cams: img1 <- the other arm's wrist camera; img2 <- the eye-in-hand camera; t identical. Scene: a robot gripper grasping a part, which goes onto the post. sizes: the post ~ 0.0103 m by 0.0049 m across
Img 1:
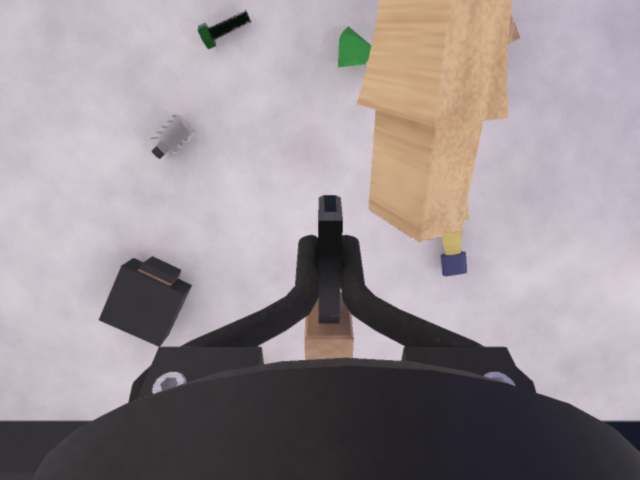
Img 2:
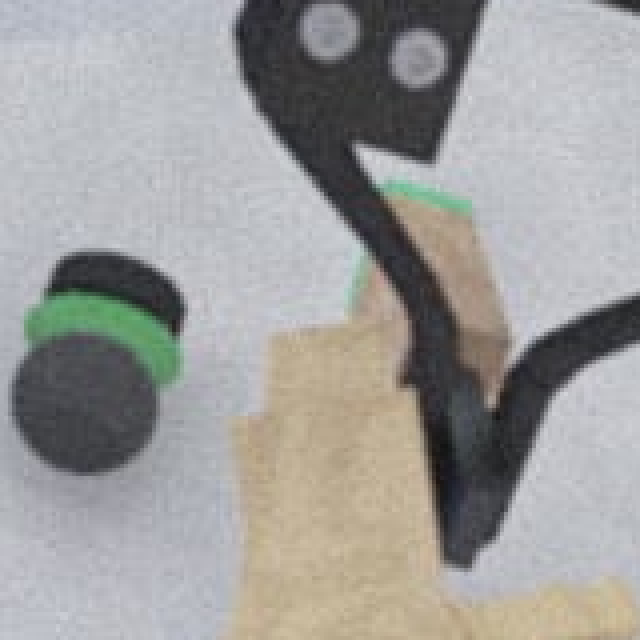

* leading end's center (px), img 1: [412, 219]
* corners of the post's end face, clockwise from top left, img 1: [324, 194], [335, 194], [336, 212], [324, 212]
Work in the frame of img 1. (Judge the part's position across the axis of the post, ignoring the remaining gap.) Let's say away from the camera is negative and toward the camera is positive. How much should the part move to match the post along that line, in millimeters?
-6.3 mm
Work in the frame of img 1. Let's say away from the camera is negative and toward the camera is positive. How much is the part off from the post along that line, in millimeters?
+6.3 mm
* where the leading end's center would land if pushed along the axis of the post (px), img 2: [340, 401]
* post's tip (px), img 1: [330, 203]
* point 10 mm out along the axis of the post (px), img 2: [478, 576]
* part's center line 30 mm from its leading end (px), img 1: [436, 40]
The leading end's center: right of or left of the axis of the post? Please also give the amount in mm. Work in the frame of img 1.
right, 16.2 mm
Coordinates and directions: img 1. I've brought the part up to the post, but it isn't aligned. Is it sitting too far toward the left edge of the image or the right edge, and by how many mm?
The right edge, 16.2 mm
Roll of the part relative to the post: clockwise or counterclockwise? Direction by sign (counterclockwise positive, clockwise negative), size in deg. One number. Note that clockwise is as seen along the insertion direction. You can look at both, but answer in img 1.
27
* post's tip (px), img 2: [467, 526]
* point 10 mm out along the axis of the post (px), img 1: [330, 156]
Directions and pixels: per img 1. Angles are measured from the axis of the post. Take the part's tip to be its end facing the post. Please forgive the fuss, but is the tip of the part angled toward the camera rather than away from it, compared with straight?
Yes
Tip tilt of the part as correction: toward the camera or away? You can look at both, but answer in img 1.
As correction, the tip should be tilted 4° away from the camera.
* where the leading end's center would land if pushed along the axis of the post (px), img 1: [411, 223]
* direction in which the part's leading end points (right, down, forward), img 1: [-0.01, 0.88, 0.47]
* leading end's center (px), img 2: [340, 404]
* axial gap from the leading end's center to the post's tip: 0.8 mm
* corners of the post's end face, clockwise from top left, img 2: [469, 486], [493, 492], [465, 564], [440, 558]
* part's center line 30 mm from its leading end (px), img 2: [341, 586]
